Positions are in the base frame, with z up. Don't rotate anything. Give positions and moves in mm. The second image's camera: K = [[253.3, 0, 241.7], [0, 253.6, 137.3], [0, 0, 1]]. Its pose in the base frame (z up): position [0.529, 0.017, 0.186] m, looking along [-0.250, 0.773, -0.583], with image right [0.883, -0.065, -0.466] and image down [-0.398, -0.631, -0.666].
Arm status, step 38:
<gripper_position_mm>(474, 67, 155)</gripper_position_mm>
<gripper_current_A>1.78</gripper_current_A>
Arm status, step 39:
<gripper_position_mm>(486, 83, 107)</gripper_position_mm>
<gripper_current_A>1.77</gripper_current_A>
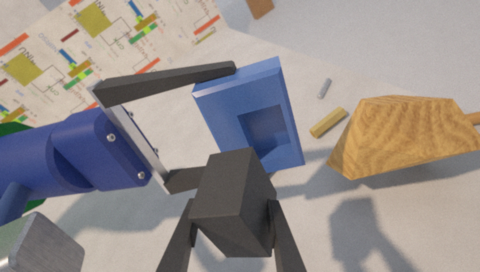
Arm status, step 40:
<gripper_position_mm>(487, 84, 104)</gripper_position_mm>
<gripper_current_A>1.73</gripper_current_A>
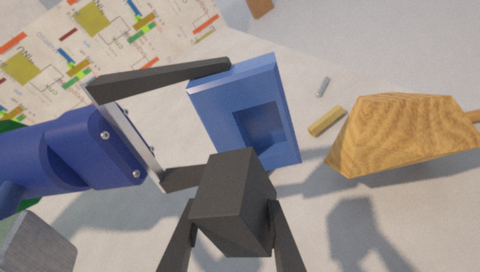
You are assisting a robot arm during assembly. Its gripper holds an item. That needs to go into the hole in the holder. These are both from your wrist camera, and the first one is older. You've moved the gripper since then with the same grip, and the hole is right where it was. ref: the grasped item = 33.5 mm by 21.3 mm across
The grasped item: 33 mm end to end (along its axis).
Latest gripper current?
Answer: 1.73 A

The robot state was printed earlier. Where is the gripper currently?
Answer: (487, 84, 104)
